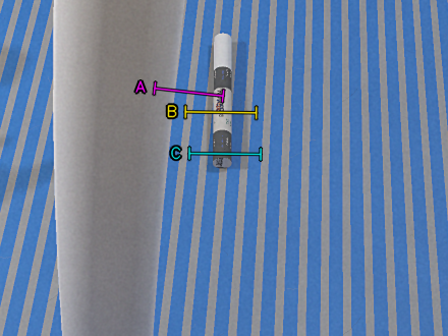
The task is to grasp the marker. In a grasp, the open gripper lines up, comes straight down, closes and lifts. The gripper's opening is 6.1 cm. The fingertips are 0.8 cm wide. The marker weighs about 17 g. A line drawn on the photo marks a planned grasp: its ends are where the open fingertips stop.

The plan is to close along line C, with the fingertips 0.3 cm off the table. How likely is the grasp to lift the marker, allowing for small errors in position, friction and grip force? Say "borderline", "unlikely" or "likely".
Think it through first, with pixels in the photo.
Open fingertips: [189, 153] and [260, 154]
Way in: clear.
The fingers overlap it by 1.3 cm from their tips.
Width at the pads: 1.5 cm
Once gripped, the pads press on it head-on.
Weight: about 17 g
Center of mass: [222, 97], 5.7 cm horizontally from the middle of where it's gripped
The pads can hold that.
Answer: likely
